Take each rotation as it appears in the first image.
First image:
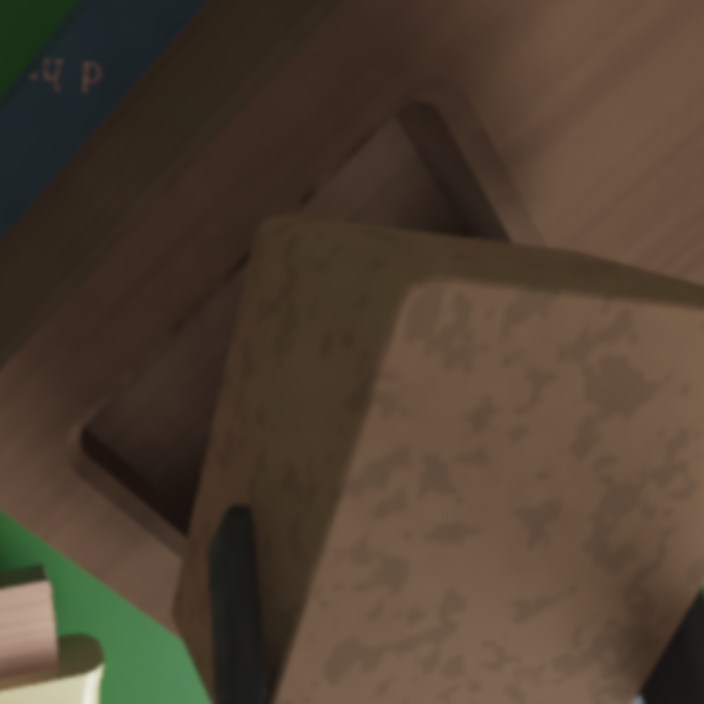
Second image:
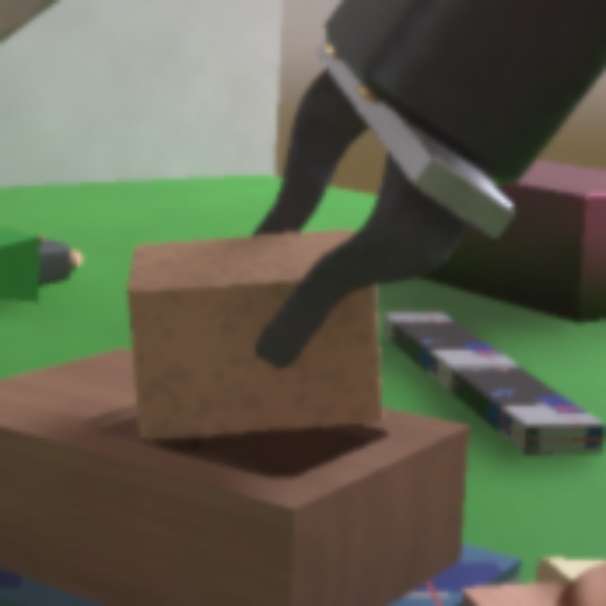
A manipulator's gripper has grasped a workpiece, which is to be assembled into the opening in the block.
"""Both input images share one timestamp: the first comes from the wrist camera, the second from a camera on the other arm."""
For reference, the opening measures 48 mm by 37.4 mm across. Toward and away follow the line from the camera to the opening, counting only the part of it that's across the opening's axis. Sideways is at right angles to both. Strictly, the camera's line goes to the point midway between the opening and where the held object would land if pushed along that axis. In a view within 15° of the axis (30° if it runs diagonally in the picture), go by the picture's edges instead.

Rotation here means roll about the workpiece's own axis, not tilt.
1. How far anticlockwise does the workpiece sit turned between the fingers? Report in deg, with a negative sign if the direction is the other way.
-5
